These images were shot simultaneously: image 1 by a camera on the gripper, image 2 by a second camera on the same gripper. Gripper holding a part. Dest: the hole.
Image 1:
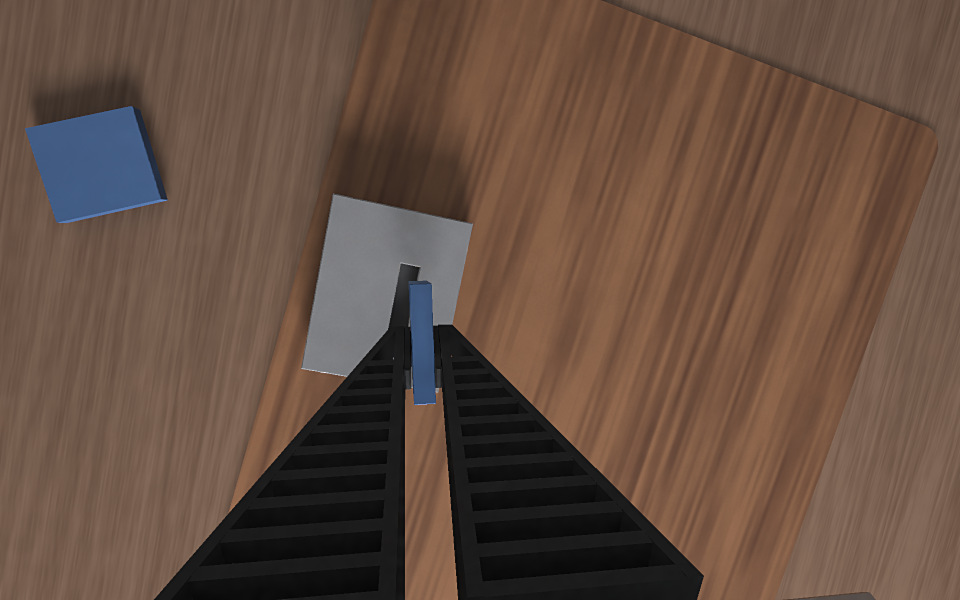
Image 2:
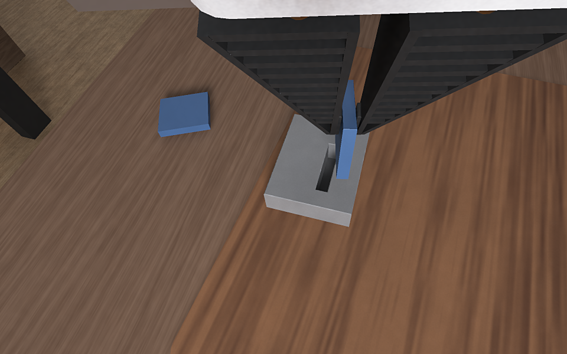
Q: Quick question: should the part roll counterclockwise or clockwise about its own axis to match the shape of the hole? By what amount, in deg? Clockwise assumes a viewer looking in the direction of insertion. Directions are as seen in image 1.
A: Clockwise, 13°
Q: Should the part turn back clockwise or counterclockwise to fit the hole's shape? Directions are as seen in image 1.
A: clockwise
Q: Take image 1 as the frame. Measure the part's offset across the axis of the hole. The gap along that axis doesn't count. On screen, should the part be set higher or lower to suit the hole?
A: higher
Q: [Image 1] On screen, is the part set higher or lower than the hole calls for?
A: lower
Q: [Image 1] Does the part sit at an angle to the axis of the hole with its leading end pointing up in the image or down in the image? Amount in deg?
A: Down, 3°
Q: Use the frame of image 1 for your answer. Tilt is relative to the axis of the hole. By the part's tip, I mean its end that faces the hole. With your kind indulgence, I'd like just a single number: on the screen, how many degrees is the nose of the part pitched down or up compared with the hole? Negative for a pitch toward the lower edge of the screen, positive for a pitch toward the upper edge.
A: -3°
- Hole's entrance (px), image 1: [401, 311]
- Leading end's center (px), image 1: [419, 330]
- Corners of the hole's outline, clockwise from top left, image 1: [400, 263], [419, 267], [401, 357], [383, 354]
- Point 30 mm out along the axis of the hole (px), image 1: [398, 324]
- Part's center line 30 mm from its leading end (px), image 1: [422, 341]
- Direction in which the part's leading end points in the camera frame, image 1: [-0.13, -0.05, 0.99]
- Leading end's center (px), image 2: [341, 154]
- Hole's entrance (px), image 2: [328, 166]
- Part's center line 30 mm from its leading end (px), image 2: [347, 112]
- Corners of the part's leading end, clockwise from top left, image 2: [334, 131], [345, 132], [348, 179], [336, 179]
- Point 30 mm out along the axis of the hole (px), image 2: [330, 133]
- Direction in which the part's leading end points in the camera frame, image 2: [0.05, 0.59, 0.81]
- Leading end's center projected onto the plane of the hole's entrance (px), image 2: [338, 172]
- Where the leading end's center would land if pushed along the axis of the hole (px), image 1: [419, 322]
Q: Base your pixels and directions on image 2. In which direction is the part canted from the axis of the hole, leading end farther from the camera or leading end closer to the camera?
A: Closer
